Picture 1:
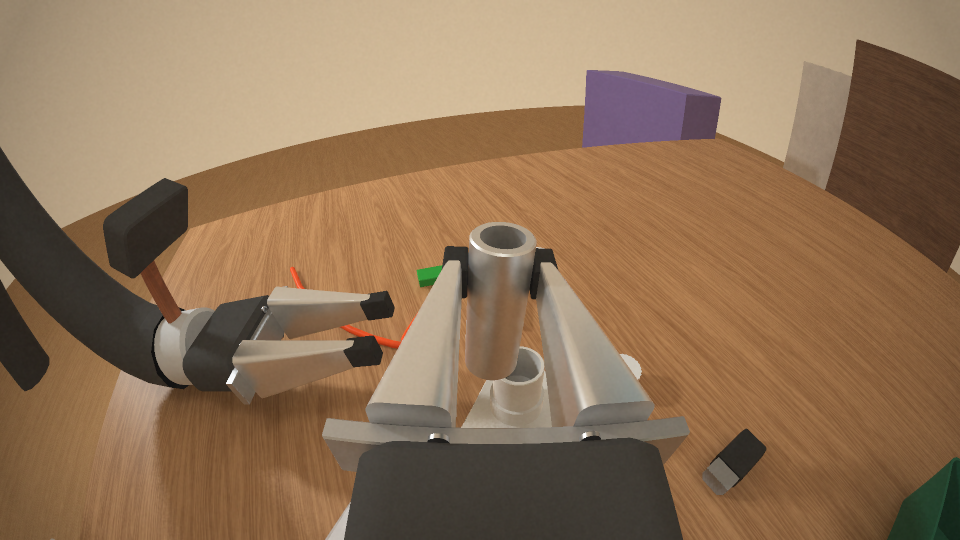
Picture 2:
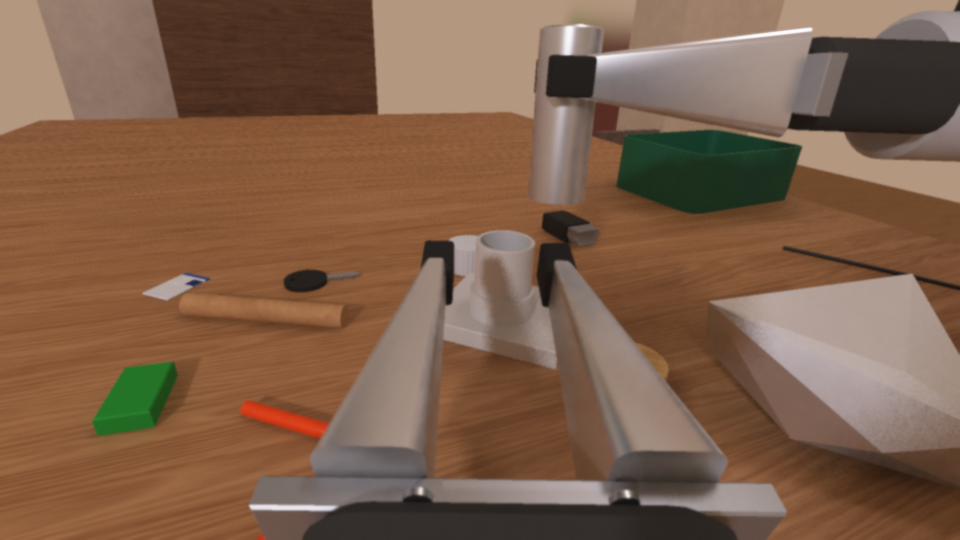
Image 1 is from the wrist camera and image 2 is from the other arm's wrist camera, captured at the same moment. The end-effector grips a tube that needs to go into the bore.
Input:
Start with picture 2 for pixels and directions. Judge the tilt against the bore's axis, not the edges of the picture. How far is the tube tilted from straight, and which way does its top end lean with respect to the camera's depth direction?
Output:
5 degrees, top end away from the camera
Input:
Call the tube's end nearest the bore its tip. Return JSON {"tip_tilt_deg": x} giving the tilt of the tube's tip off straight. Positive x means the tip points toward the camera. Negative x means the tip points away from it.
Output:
{"tip_tilt_deg": 5}
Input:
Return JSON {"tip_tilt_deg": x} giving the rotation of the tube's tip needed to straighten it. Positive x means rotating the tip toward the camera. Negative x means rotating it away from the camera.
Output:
{"tip_tilt_deg": -5}
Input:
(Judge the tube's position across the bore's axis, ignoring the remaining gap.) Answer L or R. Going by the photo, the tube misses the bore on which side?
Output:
R
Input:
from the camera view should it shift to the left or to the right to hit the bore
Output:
to the left
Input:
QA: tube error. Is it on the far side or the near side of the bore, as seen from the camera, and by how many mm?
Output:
Near side, 12.8 mm
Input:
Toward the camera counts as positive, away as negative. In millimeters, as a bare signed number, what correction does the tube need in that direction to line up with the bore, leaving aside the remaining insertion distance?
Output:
-12.8
